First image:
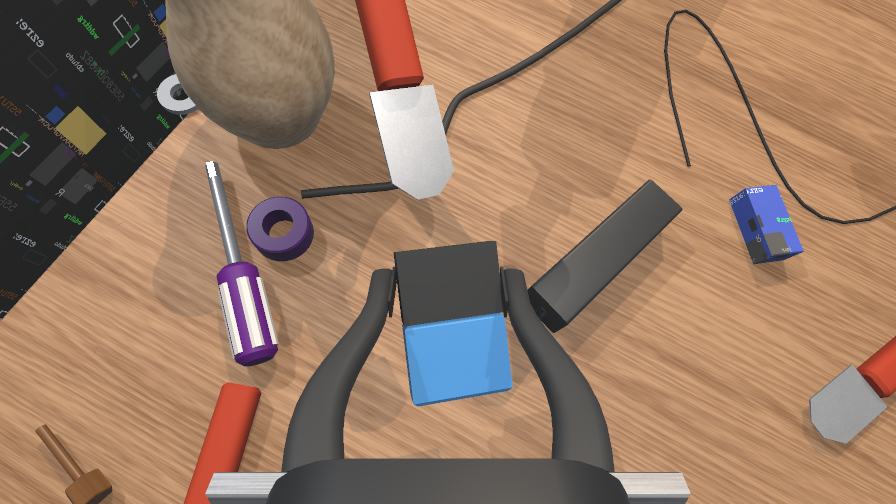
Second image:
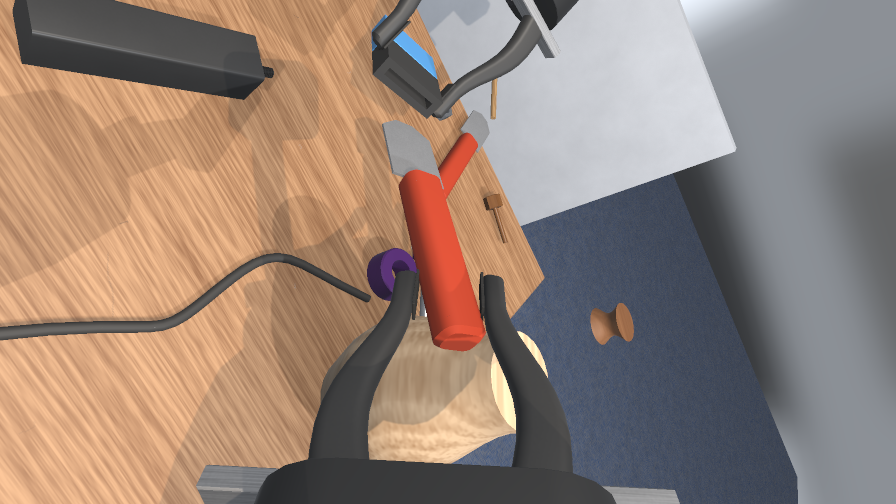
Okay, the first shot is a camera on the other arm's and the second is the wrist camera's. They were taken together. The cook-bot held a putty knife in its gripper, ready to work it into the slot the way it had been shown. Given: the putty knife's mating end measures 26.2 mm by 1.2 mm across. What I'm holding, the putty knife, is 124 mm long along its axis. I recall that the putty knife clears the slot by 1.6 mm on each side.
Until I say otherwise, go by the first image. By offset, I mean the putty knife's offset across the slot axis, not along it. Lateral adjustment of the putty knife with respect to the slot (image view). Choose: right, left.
Right
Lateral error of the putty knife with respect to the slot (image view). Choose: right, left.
Left
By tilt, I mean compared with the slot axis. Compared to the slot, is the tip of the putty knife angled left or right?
Right.
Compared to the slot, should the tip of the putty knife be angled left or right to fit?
Left.
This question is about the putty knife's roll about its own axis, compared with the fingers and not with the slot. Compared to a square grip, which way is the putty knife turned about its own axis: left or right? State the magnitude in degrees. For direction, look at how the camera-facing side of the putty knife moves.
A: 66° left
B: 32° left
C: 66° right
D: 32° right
B
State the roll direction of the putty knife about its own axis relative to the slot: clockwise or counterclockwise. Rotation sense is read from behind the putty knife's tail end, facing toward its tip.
Counterclockwise
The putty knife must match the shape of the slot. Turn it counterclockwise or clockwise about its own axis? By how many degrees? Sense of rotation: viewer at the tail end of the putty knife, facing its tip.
13° clockwise
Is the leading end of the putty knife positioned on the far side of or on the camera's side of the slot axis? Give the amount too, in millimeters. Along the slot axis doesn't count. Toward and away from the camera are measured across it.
8.0 mm to the far side
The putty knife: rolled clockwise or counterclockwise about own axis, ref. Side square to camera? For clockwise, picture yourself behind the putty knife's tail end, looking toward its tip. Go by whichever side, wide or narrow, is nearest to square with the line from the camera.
Counterclockwise
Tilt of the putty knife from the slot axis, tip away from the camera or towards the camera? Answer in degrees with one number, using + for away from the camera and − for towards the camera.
1
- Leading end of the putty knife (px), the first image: (428, 197)
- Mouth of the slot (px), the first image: (443, 246)
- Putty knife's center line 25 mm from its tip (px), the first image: (413, 134)
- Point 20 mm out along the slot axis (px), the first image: (437, 193)
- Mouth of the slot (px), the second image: (408, 89)
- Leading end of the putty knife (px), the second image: (403, 123)
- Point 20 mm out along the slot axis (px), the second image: (411, 109)
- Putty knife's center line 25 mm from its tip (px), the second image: (412, 155)
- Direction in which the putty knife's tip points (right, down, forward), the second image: [-0.21, -0.76, 0.61]
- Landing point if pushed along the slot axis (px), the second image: (401, 103)
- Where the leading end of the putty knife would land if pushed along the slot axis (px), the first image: (434, 247)
